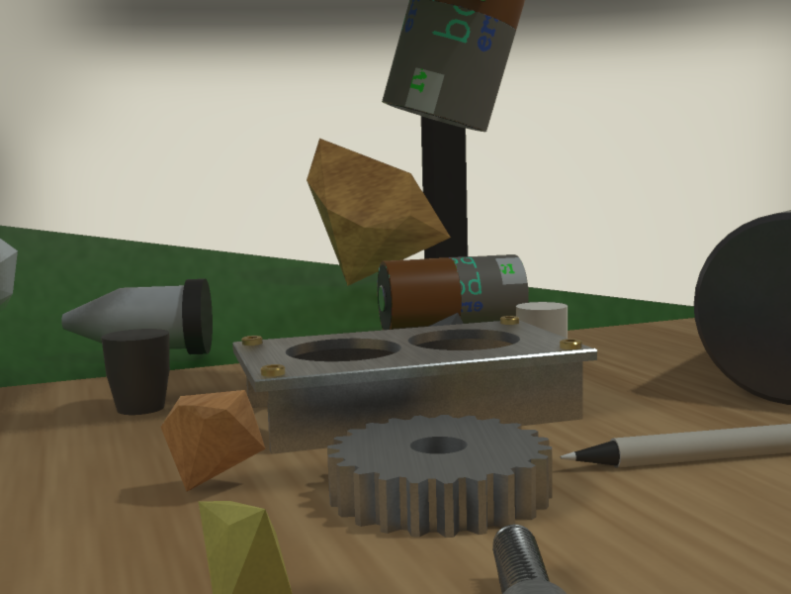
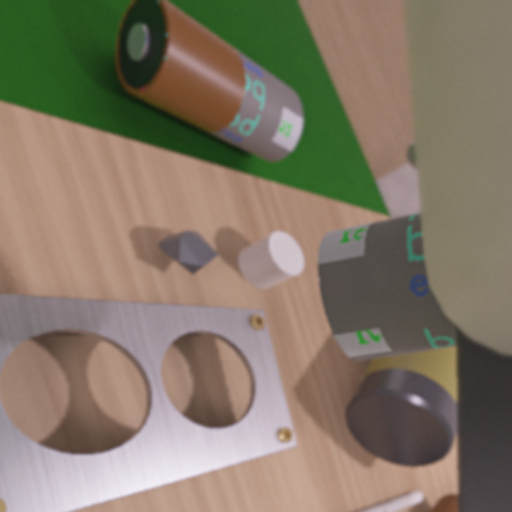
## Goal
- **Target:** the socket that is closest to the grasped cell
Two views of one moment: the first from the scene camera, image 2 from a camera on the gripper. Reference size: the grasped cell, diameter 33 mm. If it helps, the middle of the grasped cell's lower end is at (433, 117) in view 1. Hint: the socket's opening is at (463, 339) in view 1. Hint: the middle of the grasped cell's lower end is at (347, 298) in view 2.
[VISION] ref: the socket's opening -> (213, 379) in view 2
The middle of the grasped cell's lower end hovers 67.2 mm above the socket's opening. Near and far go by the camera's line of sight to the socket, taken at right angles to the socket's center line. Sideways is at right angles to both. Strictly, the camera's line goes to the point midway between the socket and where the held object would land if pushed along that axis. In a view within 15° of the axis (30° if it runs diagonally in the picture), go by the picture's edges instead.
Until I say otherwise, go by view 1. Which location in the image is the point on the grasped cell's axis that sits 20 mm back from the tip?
(452, 52)
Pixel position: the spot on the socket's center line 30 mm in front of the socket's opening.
(461, 241)
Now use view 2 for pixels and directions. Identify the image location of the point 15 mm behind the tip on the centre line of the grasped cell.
(402, 288)
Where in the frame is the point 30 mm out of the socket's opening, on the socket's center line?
(273, 358)
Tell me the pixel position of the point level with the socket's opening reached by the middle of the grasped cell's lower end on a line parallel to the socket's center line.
(192, 359)
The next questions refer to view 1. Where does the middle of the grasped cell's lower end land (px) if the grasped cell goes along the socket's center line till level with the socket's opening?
(438, 336)
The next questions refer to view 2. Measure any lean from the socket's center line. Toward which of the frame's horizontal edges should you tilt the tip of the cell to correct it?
Toward the bottom edge
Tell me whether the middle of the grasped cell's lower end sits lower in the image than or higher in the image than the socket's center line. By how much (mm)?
8.4 mm higher
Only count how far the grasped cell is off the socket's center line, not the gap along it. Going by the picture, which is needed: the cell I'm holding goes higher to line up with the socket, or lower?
lower
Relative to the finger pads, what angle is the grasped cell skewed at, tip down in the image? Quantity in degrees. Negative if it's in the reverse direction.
5
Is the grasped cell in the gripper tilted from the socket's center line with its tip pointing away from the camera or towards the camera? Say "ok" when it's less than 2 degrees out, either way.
towards
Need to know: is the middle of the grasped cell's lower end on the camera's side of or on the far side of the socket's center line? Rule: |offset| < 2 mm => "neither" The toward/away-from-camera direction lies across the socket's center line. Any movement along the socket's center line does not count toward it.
camera's side
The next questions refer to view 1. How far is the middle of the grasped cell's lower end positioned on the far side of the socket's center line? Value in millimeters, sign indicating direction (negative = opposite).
5.0
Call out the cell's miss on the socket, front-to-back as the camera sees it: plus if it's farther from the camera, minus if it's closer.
+5.0 mm
